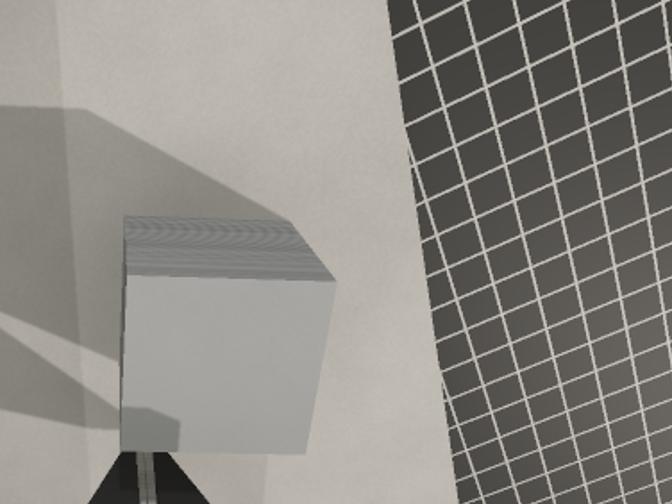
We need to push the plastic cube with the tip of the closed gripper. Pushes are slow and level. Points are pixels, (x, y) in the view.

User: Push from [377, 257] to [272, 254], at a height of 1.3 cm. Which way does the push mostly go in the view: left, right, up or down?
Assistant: left

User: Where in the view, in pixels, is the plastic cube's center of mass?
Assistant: [210, 328]

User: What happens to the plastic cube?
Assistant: It slides, and turns counterclockwise by about 20° (seen from above).
